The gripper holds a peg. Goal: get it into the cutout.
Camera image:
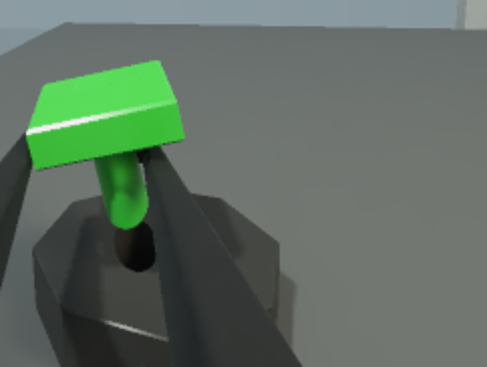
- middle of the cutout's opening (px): (135, 242)
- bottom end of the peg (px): (127, 204)
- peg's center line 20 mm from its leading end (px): (114, 150)
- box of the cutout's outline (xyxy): [113, 218, 157, 271]
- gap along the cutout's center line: 21.7 mm
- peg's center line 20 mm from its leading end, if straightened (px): (125, 148)
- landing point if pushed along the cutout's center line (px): (128, 262)
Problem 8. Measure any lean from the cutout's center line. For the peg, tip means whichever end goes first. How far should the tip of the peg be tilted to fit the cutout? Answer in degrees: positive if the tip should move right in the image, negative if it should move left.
-11°
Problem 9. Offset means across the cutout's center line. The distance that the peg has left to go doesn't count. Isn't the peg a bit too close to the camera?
Yes
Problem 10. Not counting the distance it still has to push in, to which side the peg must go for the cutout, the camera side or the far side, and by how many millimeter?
To the far side, 11.4 mm.
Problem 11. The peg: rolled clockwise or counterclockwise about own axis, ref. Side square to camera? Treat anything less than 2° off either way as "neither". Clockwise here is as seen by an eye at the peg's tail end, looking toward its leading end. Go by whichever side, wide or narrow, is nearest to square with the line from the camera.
clockwise
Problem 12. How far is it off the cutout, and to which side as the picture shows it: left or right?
2.6 mm to the left
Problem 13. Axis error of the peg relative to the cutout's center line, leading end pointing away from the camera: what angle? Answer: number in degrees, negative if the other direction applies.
1
